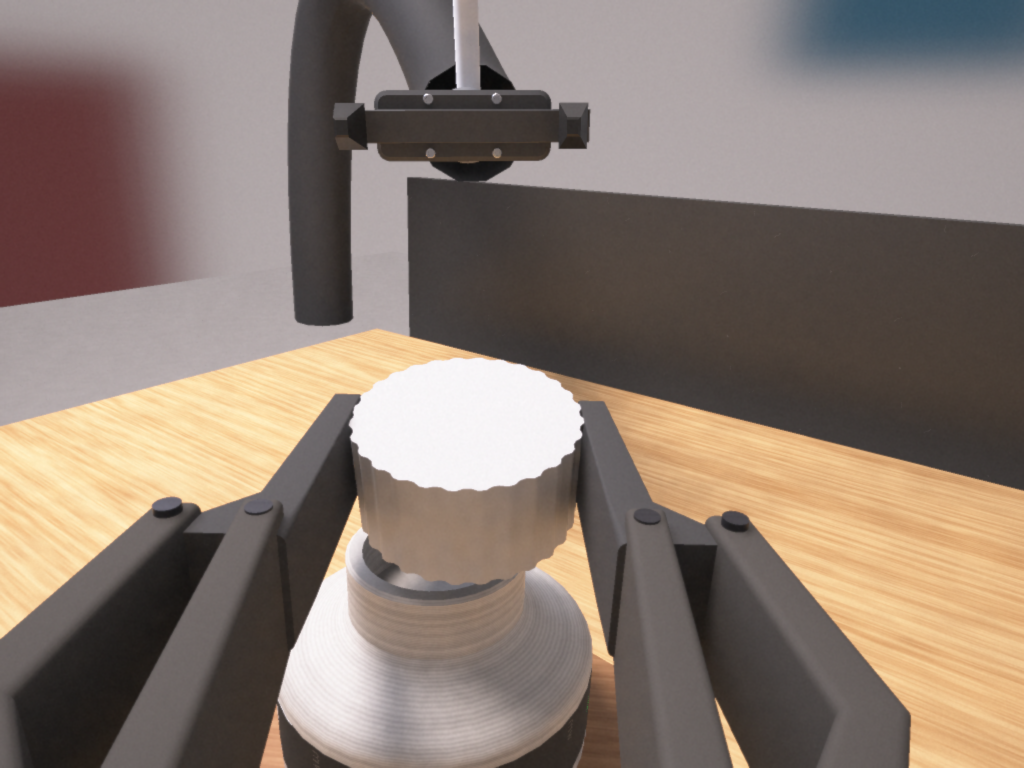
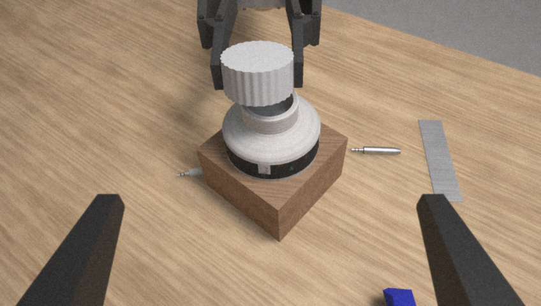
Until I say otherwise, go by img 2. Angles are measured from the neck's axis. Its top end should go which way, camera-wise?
Toward the camera.
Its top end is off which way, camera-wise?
Away from the camera.
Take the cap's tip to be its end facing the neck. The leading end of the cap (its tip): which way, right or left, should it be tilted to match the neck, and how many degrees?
Right, 2°
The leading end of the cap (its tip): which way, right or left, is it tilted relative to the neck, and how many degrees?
Left, 2°
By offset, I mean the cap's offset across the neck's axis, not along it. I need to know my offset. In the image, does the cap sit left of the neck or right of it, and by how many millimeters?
Left of it, 8 mm
